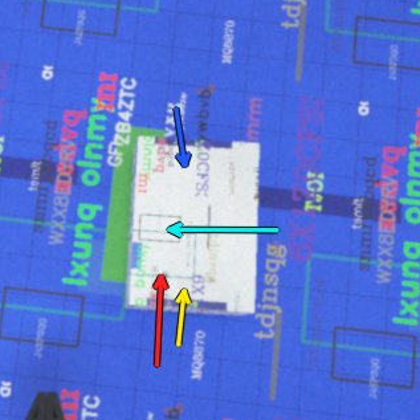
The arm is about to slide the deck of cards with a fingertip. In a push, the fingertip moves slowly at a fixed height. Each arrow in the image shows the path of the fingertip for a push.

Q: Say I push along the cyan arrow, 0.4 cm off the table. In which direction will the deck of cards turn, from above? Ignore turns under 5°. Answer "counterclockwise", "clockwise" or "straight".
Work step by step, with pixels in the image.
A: The push goes from (277, 230) to (169, 229).
In the image, it goes mostly left.
The center of mass is at (190, 227).
The push's line passes through the center of mass.
Pushing left, through the center of mass, slides it with almost no turn.
Answer: straight
